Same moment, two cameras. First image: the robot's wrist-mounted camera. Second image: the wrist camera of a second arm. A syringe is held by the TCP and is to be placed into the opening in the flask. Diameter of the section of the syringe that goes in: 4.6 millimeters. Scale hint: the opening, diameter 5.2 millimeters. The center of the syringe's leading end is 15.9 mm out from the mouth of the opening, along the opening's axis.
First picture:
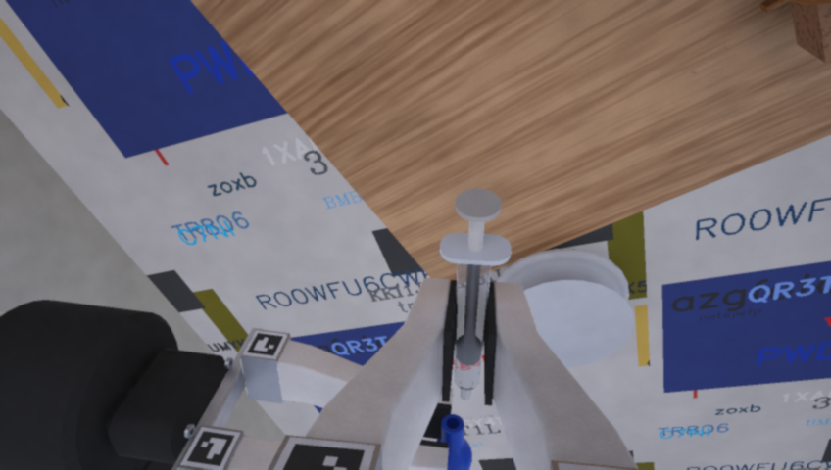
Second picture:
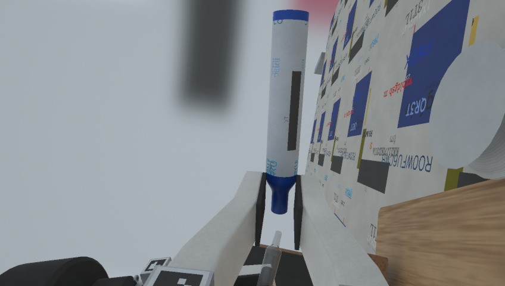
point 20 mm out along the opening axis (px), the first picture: [453, 388]
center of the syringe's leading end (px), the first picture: [465, 396]
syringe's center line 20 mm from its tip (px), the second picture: [271, 261]
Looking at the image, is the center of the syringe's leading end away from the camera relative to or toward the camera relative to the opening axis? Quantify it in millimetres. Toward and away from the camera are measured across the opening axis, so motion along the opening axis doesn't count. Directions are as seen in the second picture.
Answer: away, 4.5 mm
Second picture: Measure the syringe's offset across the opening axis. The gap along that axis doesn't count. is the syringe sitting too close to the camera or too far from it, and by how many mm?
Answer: too far from the camera, 4.5 mm
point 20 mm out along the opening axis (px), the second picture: [277, 243]
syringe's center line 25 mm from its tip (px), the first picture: [468, 358]
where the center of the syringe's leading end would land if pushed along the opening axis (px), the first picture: [464, 423]
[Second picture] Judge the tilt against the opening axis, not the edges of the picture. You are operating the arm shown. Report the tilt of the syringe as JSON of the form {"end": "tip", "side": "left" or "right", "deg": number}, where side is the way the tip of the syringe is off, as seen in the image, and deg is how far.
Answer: {"end": "tip", "side": "right", "deg": 10}
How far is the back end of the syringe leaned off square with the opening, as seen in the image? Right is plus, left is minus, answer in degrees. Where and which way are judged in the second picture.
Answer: -10°
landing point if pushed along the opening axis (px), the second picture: [280, 207]
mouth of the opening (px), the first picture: [452, 423]
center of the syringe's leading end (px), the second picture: [278, 232]
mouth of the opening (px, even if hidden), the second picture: [279, 210]
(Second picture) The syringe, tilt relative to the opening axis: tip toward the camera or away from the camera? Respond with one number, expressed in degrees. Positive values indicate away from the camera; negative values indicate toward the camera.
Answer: -1
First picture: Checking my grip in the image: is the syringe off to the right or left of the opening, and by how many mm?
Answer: Right, 4.5 mm
